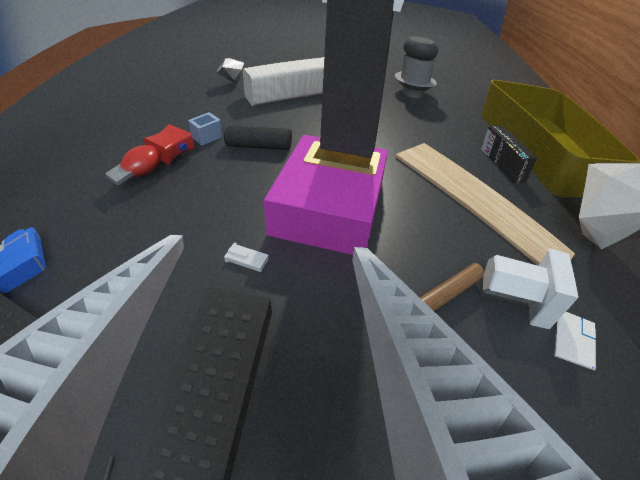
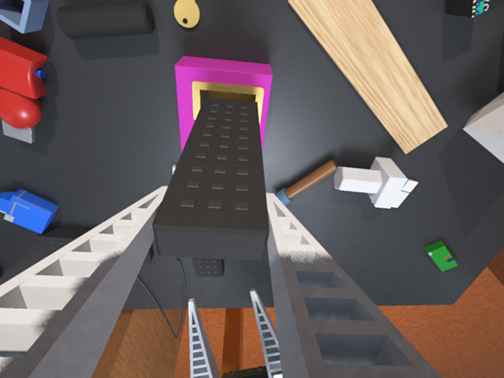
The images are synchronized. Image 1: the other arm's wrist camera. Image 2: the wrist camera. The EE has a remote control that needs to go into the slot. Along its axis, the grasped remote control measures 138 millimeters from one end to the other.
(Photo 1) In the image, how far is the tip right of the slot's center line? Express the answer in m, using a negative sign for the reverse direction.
0.003
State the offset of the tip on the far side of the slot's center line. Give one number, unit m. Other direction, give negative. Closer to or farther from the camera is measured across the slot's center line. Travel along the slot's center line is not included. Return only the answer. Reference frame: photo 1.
-0.001
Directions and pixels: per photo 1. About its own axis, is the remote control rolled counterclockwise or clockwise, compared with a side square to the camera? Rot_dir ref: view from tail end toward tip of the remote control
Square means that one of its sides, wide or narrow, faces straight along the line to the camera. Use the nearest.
clockwise
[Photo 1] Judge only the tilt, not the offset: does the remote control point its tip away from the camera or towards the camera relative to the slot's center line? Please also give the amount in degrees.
1° towards
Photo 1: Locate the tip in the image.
(347, 149)
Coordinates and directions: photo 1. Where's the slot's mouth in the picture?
(343, 156)
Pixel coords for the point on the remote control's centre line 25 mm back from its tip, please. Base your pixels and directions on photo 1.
(350, 120)
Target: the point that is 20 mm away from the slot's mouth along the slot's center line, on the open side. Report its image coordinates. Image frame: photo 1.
(345, 134)
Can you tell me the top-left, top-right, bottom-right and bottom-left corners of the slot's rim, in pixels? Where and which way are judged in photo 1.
(319, 145), (372, 155), (368, 168), (312, 158)
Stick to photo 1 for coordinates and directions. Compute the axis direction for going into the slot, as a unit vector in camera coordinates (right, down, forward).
[-0.03, 0.69, 0.73]
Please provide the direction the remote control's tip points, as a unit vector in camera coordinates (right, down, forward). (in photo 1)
[-0.03, 0.69, 0.72]
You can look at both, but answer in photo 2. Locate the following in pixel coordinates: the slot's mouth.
(227, 104)
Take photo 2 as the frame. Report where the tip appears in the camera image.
(230, 109)
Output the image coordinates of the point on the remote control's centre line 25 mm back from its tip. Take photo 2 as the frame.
(229, 121)
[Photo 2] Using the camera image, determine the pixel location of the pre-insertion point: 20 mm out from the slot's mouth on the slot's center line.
(225, 114)
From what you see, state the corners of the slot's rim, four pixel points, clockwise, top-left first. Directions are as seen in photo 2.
(199, 89), (256, 94), (253, 118), (200, 114)
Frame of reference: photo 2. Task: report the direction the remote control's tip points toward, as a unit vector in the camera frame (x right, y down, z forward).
[-0.01, -0.60, 0.80]
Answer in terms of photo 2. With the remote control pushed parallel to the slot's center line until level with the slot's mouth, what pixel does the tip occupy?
(231, 105)
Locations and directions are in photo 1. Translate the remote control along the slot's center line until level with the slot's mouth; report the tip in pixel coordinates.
(346, 157)
